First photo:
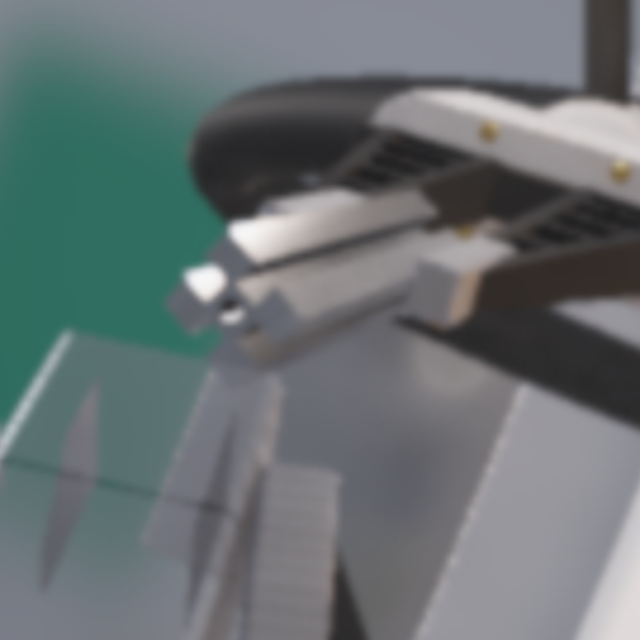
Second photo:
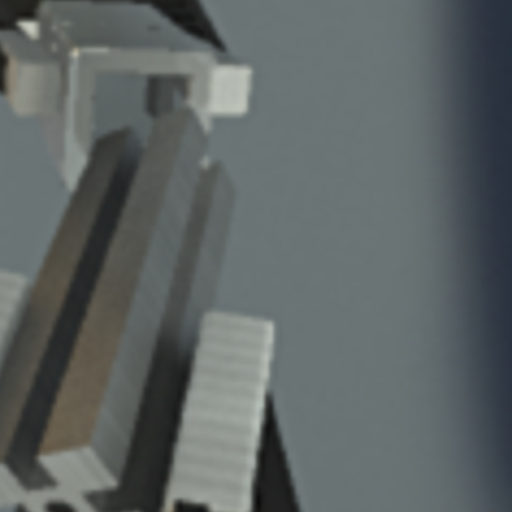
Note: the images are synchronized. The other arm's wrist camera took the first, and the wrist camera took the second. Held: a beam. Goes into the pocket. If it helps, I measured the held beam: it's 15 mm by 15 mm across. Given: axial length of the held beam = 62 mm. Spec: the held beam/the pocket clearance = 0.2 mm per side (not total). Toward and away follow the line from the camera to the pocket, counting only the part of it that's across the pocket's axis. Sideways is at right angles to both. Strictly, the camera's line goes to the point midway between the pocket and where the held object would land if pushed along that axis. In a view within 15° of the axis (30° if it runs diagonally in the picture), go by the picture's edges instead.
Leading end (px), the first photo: [230, 310]
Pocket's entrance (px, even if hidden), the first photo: [165, 440]
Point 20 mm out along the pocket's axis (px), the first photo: [207, 341]
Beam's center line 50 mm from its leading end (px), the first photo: [387, 258]
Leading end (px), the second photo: [167, 165]
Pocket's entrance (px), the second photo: [139, 121]
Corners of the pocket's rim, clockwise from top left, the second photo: [96, 74], [188, 78], [180, 167], [90, 165]
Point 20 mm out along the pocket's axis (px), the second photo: [167, 158]
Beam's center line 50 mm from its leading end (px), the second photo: [87, 421]
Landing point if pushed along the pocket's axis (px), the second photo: [130, 115]
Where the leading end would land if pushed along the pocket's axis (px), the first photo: [179, 436]
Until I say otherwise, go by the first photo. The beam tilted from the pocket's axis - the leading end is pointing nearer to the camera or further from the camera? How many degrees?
Nearer, 11°
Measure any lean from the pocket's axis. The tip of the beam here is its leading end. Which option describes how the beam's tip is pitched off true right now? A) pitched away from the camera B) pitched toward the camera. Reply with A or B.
B
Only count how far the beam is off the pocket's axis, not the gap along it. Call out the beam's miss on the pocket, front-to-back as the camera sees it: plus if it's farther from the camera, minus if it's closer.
-1 mm
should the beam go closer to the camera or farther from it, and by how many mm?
farther from the camera, 1 mm
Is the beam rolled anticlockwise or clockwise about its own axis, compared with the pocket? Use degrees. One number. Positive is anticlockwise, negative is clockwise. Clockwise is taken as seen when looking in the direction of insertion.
31
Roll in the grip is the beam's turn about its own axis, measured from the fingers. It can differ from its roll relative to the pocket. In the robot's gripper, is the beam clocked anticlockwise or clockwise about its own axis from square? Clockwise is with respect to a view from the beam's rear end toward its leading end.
Anticlockwise
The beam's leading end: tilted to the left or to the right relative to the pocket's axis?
Left
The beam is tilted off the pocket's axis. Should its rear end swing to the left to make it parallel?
Yes
